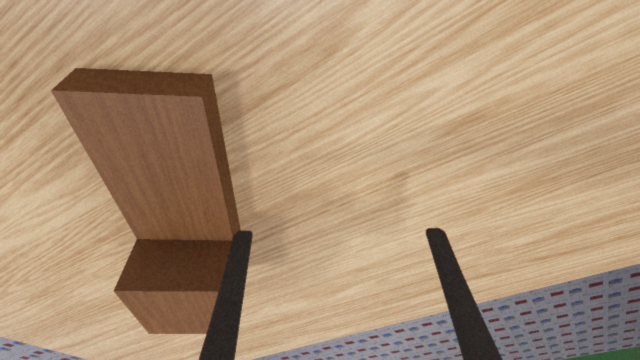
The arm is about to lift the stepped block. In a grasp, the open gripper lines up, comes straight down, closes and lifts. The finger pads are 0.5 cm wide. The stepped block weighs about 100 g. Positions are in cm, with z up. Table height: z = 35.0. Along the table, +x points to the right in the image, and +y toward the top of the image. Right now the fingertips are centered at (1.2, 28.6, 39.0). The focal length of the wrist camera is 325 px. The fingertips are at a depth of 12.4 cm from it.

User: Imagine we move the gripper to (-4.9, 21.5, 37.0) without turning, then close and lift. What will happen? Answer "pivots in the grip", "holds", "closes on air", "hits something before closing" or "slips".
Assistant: hits something before closing

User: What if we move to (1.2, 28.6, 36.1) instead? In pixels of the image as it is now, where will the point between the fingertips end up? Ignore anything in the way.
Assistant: (335, 178)

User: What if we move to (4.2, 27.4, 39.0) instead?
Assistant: (411, 247)

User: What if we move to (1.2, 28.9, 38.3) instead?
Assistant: (338, 210)

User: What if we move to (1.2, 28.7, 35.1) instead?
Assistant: (334, 160)

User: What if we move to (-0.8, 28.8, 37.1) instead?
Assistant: (289, 193)

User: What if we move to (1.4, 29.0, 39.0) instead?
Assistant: (346, 224)
